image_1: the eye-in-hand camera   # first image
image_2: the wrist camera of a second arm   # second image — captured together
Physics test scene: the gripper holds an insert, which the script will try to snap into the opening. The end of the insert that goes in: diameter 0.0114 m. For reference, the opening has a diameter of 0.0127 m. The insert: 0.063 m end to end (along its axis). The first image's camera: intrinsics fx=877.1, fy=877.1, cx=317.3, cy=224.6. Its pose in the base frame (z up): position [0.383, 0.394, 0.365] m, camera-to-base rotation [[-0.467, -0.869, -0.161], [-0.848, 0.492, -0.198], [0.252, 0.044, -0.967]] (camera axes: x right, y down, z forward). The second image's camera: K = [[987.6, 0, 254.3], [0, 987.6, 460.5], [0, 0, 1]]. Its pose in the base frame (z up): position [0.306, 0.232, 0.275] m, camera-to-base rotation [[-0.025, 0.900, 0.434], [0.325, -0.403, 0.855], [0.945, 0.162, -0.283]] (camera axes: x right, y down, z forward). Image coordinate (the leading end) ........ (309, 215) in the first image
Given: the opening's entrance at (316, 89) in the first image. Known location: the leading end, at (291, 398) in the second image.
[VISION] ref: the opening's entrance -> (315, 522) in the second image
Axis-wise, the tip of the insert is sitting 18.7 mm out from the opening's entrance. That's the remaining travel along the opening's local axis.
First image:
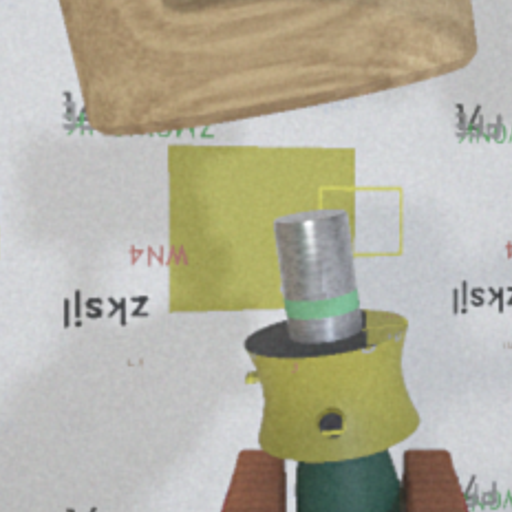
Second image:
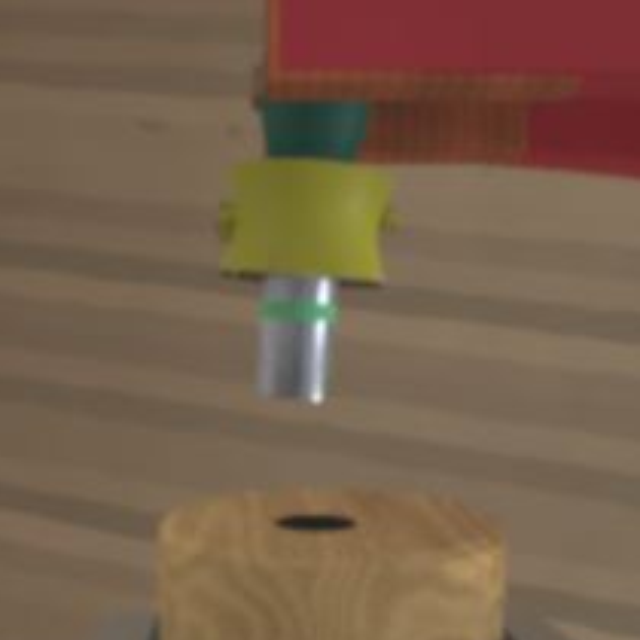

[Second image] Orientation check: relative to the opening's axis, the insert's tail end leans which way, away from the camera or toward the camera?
Away

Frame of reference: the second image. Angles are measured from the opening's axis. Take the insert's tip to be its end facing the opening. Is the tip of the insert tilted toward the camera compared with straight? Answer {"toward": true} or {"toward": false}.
{"toward": true}

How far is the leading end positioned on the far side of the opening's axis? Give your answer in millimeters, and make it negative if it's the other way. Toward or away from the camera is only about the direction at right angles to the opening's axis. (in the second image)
4.5

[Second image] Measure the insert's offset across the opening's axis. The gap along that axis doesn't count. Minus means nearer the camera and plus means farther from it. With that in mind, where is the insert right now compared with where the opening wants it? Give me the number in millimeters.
+4.5 mm

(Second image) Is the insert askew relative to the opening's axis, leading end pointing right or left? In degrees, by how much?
Left, 4 degrees

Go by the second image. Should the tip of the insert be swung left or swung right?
It should be swung right.
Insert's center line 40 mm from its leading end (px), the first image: (343, 464)
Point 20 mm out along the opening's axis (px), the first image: (341, 223)
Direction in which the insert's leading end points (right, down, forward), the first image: [-0.13, -0.98, -0.14]
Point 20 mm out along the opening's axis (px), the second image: (316, 392)
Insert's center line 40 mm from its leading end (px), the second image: (312, 134)
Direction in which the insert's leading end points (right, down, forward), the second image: [-0.08, 0.99, 0.10]
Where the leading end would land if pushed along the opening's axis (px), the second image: (290, 516)
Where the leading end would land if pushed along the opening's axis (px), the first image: (286, 93)

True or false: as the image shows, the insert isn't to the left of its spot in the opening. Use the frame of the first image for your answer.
False

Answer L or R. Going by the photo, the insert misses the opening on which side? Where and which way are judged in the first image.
L

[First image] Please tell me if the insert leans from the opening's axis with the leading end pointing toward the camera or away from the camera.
Away

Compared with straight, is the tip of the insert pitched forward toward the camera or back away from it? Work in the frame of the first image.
The tip is pitched back away from the camera.
